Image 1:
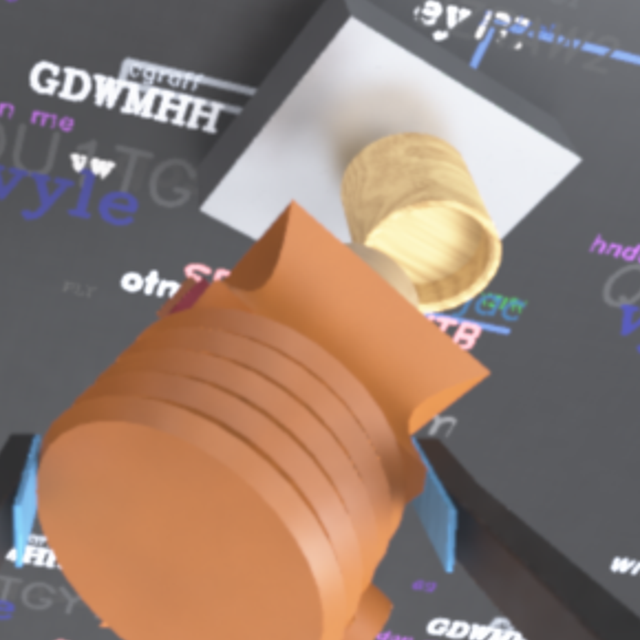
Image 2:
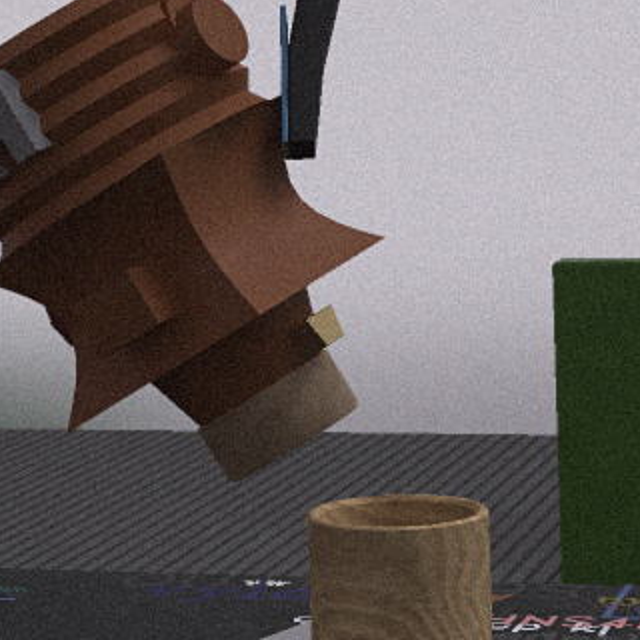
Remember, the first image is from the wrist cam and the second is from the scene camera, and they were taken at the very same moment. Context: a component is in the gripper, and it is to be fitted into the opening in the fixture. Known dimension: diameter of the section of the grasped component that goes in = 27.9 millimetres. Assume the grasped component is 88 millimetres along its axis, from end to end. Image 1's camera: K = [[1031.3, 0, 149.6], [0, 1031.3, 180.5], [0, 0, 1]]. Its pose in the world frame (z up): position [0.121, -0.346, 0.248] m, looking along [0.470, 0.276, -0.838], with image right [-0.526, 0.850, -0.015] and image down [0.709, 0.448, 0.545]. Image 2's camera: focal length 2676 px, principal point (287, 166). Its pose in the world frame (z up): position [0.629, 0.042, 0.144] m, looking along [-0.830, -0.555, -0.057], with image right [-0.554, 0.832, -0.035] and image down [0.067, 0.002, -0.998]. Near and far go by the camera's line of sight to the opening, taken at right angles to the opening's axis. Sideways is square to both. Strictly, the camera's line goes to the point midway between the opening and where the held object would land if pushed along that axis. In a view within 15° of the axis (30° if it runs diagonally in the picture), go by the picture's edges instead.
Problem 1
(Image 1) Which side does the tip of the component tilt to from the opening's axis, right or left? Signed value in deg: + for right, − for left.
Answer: 26

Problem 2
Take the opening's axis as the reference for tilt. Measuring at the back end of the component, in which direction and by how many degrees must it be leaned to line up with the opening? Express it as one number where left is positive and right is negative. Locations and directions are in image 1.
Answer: -26°

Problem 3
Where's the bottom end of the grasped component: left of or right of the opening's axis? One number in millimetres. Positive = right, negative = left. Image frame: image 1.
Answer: -17.3

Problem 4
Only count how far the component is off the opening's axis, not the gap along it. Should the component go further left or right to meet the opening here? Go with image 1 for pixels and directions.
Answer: right

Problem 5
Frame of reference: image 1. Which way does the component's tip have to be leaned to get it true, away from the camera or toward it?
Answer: Toward
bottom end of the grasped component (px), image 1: (360, 295)
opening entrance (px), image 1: (429, 259)
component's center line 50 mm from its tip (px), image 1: (267, 423)
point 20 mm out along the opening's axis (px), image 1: (448, 314)
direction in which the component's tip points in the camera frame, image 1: [0.51, -0.41, 0.76]
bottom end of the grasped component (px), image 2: (295, 444)
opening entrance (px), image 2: (397, 510)
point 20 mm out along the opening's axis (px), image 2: (394, 402)
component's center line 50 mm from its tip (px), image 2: (153, 212)
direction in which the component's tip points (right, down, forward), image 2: [0.52, 0.85, -0.04]
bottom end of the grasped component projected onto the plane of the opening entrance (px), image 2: (298, 514)
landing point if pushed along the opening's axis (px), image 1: (352, 260)

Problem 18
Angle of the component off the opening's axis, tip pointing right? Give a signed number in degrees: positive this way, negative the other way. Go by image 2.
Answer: 30
